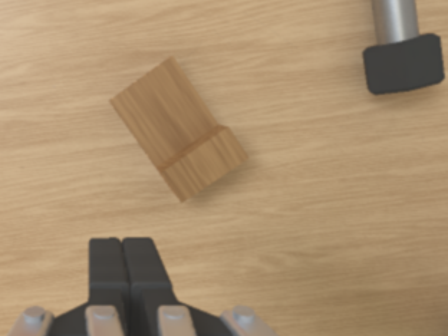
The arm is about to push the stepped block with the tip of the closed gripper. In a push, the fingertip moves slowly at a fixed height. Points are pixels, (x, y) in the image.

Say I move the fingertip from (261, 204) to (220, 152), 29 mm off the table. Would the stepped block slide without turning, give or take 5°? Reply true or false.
false

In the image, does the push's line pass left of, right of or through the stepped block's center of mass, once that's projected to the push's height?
Right of it

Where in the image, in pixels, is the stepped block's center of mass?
(181, 138)
